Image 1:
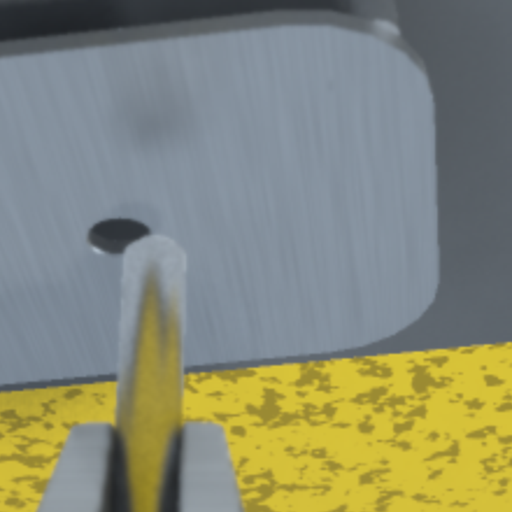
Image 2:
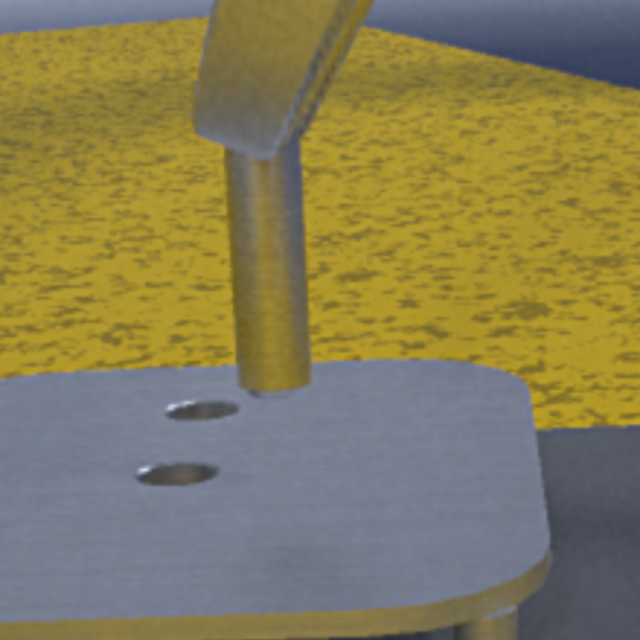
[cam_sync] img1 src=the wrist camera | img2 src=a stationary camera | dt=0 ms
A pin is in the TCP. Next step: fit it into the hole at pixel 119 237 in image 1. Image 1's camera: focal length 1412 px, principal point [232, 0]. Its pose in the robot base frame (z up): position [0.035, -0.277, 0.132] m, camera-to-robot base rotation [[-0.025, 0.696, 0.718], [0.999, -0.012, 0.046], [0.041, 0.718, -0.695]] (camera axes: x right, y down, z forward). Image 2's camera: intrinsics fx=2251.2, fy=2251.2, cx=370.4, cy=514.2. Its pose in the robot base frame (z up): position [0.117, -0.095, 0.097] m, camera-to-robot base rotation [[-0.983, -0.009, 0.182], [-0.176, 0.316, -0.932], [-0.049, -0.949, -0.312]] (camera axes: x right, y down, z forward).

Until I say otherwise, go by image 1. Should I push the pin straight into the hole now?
No. Move the pin 3.9 mm to the left and 10.7 mm away from the viewer. Then push it straight in.
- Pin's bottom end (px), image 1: [155, 247]
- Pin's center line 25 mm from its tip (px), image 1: [147, 472]
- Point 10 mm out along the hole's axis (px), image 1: [118, 313]
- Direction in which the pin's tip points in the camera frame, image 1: [-0.01, -0.72, 0.70]
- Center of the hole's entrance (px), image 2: [177, 473]
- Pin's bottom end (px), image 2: [275, 393]
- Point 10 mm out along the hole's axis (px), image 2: [168, 365]
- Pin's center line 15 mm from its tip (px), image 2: [266, 220]
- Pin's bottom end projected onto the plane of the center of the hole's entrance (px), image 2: [281, 488]
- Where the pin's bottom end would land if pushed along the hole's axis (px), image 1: [155, 181]
